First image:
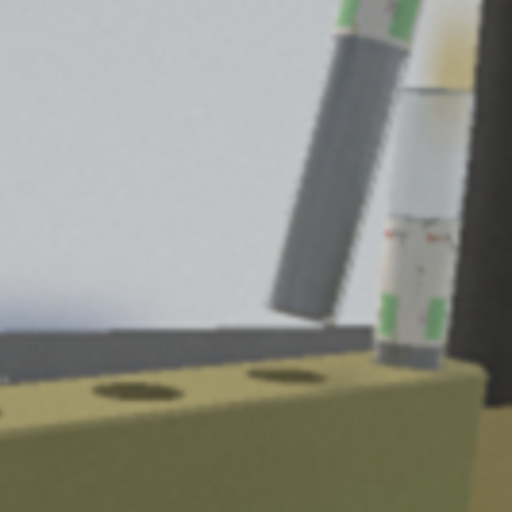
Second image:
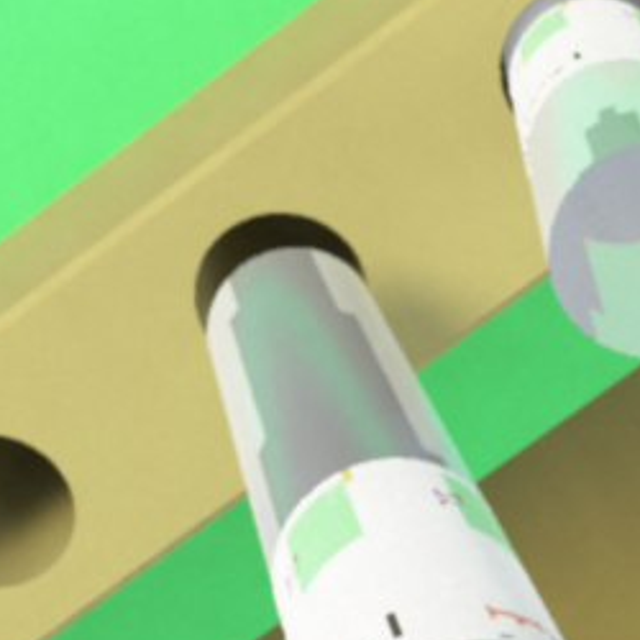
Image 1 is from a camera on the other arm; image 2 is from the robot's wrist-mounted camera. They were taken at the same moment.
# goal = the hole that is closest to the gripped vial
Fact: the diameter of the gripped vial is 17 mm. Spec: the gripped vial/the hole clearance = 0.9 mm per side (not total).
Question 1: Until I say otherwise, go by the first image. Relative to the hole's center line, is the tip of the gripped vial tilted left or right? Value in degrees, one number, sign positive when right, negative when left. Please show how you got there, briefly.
Tip at [299, 315]
50 mm back along its center line: [360, 84]
If it were straight, that would be at [318, 77]
The difference has a component of 42.2 px right
At about 4.81 px/mm, that's 42.2 / 4.81 = 8.8 mm
Its tail end leans asin(8.8 / 50) = 10° that way, so its tip points left
Final answer: -10
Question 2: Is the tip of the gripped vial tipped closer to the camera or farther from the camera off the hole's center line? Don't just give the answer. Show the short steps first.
If it were straight, the gripped vial would be seen about 83° from end-on
It's seen about 86° from end-on
Its tail end leans 86 - 83 = 3° farther from the camera, so its tip points closer to the camera
Final answer: closer
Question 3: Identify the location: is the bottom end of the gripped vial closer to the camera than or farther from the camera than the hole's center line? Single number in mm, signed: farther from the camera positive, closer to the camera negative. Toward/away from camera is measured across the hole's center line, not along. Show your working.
The first image: tip at [299, 315], hole at [287, 375]
The second image: tip at [291, 326], hole at [281, 295]
Let g be the gap along the axis, d the offset away from the first image's camera, and s the offset to the right in the first image
s ≈ 1.7 mm
In the first image it looks 13.4 mm out along the axis: 0.98 g + 0.18 d = 13.4
In the second image it looks 2.9 mm out along the axis: 0.33 g - 0.94 d - 0.07 s = 2.9
Solving: g = 13.4 mm, d = 1.5 mm
Final answer: 1.5
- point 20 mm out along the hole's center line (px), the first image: [294, 285]
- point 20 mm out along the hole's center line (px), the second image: [268, 361]
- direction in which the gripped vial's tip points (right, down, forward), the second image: [-0.25, -0.27, 0.93]
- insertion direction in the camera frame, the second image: [-0.07, -0.30, 0.95]
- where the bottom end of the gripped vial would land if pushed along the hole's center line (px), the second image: [298, 284]
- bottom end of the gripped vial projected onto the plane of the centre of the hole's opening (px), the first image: [294, 375]
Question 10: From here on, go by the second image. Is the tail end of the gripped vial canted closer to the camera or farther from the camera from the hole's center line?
closer
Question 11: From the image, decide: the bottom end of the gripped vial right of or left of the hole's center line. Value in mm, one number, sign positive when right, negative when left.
1.6
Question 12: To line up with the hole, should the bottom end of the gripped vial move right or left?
left
